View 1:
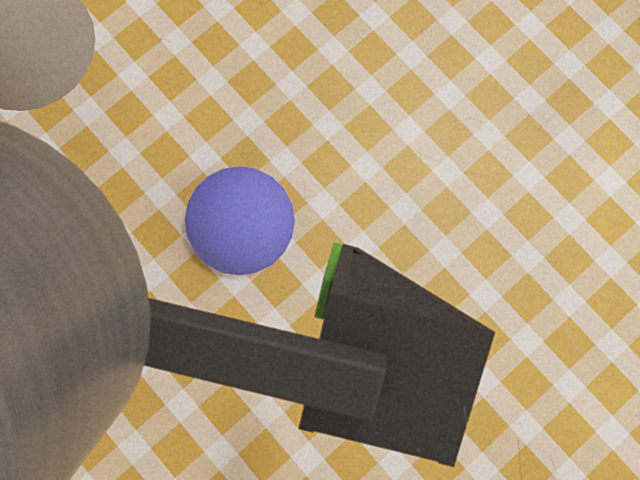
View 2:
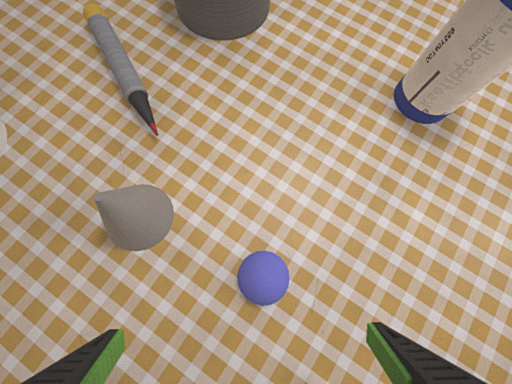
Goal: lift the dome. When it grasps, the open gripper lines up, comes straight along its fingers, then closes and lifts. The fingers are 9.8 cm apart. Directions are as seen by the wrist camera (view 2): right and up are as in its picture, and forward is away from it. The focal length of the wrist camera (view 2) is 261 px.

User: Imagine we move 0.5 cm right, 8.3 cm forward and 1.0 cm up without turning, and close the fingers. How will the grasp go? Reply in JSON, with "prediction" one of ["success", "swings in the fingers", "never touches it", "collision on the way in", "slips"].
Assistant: {"prediction": "slips"}

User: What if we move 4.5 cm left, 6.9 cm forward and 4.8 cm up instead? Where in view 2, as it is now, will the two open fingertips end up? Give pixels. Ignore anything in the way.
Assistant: [109, 208] and [256, 206]

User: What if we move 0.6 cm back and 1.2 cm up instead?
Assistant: [116, 315] and [372, 309]

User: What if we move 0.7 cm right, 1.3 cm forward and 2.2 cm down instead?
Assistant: [154, 370] and [368, 363]

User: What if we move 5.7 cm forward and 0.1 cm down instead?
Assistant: [171, 287] and [328, 284]

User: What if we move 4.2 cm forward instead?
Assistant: [162, 296] and [335, 292]

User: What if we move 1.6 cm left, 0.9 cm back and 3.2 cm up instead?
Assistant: [69, 265] and [333, 261]

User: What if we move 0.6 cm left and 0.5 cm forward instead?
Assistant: [116, 331] and [346, 325]
